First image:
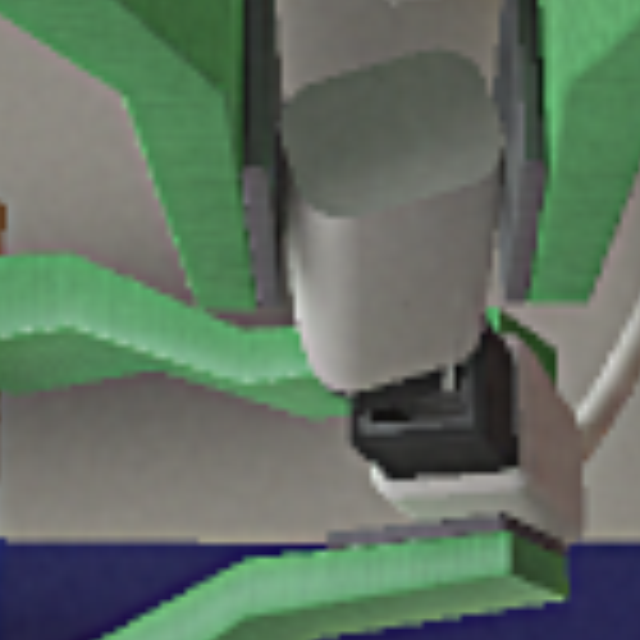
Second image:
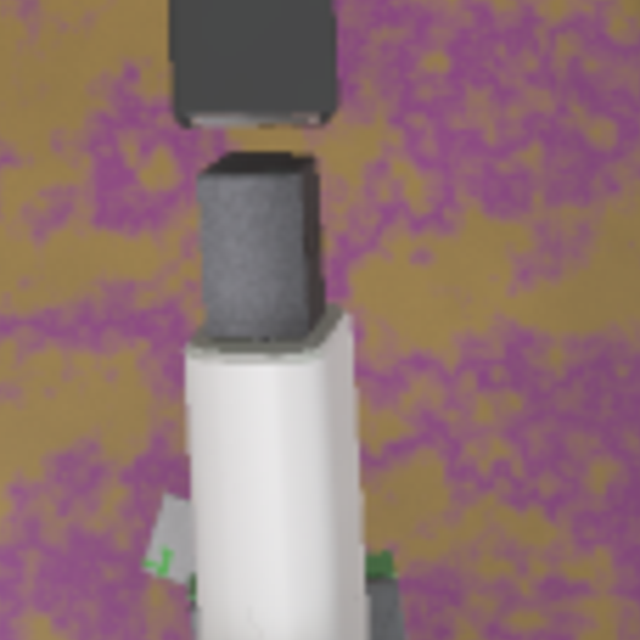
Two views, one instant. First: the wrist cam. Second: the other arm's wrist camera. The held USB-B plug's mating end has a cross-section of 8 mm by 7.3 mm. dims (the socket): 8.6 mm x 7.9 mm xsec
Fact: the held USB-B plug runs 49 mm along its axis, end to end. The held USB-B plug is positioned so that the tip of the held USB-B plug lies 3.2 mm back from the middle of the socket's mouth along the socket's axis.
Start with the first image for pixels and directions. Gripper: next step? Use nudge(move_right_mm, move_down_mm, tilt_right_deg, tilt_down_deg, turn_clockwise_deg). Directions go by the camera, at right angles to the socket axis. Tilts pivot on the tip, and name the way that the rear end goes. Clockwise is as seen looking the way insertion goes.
nudge(1.7, 0.3, -15, 1, 16)
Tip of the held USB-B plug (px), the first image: [387, 366]
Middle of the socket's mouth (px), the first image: [415, 377]
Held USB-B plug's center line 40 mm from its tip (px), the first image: [390, 188]
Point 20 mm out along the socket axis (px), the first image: [355, 311]
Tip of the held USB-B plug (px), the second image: [259, 162]
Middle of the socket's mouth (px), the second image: [254, 120]
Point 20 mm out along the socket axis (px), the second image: [263, 401]
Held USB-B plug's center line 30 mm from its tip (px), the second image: [282, 568]
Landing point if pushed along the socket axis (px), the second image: [258, 118]
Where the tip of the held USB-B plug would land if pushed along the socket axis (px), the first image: [396, 376]
